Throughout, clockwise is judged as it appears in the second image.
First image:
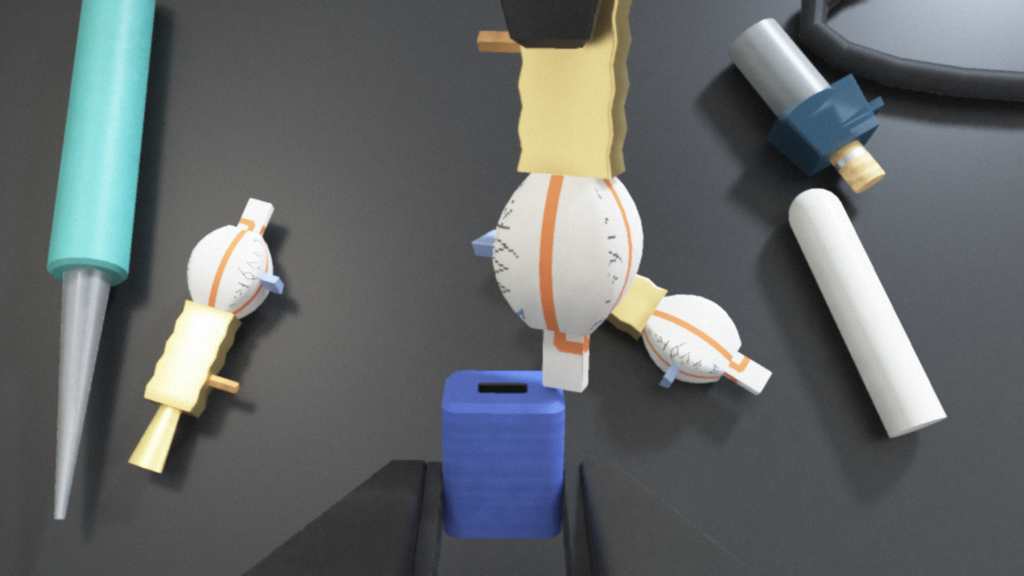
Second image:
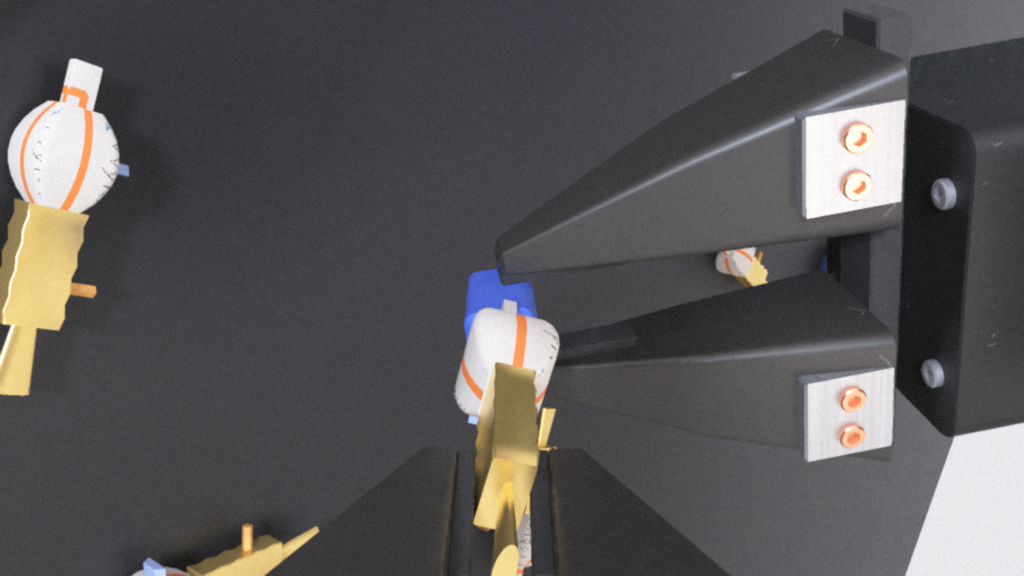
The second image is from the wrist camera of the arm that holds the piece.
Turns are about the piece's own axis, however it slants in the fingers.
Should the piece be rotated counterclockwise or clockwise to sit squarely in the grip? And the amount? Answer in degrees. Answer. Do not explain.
Counterclockwise, 14°
